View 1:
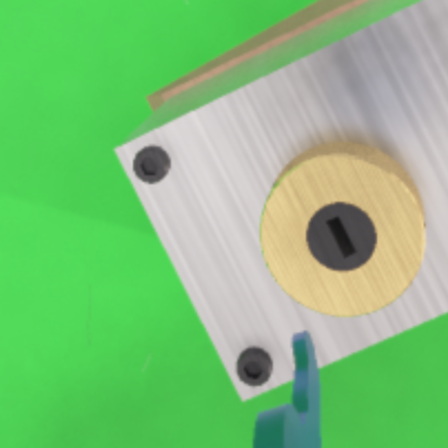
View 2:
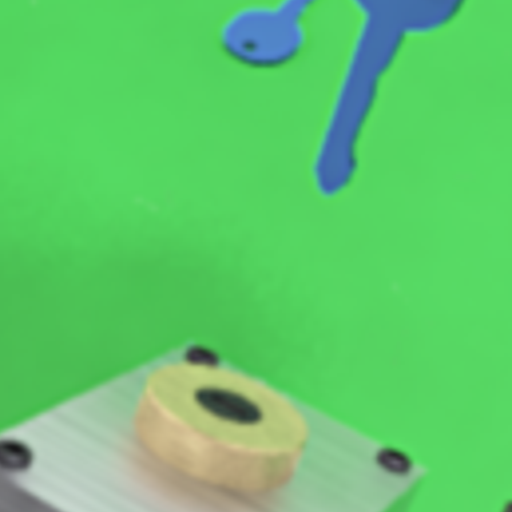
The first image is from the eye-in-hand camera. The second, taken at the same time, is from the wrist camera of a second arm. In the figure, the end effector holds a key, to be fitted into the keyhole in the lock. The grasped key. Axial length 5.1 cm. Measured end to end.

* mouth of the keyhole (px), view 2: [228, 405]
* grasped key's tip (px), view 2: [327, 192]
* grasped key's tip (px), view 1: [305, 342]
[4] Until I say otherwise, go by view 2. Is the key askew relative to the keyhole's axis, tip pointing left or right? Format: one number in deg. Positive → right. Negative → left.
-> 1
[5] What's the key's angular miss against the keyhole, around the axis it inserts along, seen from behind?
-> 10 degrees clockwise
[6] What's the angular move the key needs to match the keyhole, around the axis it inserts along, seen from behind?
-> 10 degrees counterclockwise
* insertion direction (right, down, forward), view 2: [-0.32, 0.82, 0.48]
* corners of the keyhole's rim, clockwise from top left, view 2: [207, 397], [214, 394], [249, 413], [243, 417]
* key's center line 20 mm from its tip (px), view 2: [366, 82]
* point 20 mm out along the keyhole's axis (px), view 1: [330, 288]
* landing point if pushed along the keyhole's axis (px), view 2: [242, 413]
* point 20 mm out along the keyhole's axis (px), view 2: [267, 303]
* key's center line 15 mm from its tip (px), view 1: [304, 398]
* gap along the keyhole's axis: 41.8 mm
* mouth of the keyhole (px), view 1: [341, 236]
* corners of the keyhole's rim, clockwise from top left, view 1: [325, 221], [338, 215], [357, 252], [344, 258]
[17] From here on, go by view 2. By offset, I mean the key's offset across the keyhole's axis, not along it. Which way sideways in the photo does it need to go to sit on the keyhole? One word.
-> left
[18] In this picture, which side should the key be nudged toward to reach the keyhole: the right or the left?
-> It should be nudged toward the left.
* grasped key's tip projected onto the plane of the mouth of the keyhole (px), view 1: [334, 222]
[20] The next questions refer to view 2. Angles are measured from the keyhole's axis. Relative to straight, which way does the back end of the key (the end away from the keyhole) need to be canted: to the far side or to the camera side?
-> Far side
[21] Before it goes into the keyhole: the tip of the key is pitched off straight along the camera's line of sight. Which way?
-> Away from the lens
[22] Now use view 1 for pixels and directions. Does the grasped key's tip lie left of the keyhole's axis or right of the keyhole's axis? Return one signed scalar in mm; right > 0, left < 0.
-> -1.7
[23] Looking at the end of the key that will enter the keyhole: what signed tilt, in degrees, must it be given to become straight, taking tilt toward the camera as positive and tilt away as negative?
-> 6°
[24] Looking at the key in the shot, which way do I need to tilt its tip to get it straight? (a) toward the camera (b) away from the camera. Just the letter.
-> a
